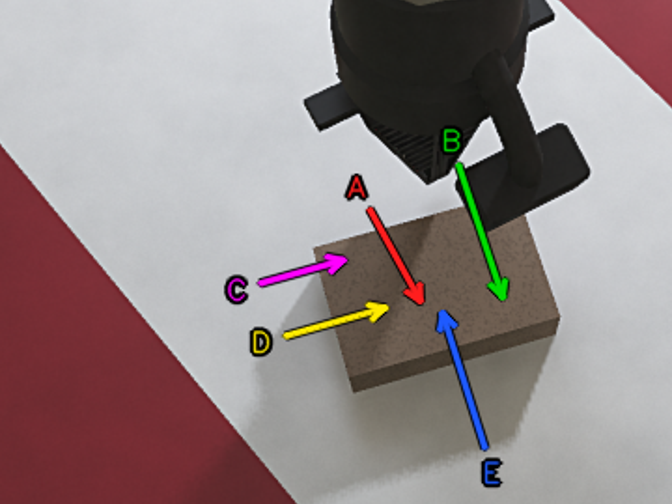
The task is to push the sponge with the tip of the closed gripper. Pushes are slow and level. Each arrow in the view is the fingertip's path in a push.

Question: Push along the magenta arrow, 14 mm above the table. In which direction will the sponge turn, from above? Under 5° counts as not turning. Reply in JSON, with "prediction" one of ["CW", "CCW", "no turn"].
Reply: {"prediction": "CW"}
